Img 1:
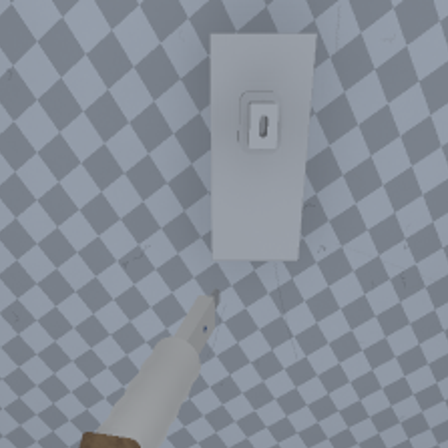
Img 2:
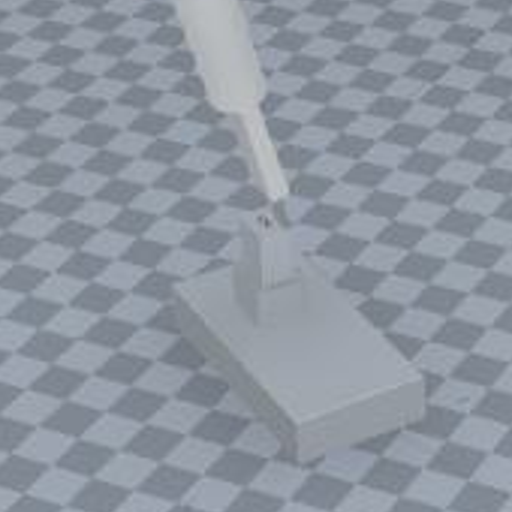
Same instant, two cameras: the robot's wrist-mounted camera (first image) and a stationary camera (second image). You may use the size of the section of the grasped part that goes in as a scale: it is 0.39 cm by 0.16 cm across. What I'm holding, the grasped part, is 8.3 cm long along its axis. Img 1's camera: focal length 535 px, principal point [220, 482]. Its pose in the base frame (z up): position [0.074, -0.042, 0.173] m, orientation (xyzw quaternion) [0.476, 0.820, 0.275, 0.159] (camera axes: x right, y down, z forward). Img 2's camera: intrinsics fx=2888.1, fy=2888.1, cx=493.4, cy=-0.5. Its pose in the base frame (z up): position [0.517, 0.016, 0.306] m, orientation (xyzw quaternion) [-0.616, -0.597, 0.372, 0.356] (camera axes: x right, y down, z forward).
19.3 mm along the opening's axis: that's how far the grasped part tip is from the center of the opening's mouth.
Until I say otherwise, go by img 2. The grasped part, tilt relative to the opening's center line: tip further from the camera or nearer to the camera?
further
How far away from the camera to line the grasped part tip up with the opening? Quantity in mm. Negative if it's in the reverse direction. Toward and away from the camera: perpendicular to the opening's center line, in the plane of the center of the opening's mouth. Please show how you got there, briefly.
Tip at [284, 226], opening at [264, 221]
Gap along the axis ≈ 19.3 mm
Pushed straight in, it lands at [292, 322]
Its miss has a component of 103.1 px nearer to the camera
Scale that way ≈ 3.14 px/mm
Offset = 103.1 / 3.14 = 32.8 mm
=> +32.8
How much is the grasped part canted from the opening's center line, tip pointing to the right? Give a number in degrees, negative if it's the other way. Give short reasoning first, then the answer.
Tip at [284, 226]
30 mm back along its center line: [239, 97]
If it were straight, that would be at [272, 70]
The difference has a component of 34.5 px to the left
At about 6.23 px/mm, that's 34.5 / 6.23 = 5.5 mm
Its back end leans asin(5.5 / 30) = 11° that way, so its tip points to the right
=> +11
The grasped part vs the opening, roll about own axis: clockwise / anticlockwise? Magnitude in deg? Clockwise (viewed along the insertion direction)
0 degrees
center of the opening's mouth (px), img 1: [263, 126]
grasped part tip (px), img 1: [218, 293]
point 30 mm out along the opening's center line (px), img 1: [274, 138]
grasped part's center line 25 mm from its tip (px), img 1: [186, 346]
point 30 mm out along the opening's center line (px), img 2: [252, 76]
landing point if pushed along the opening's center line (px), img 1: [218, 270]
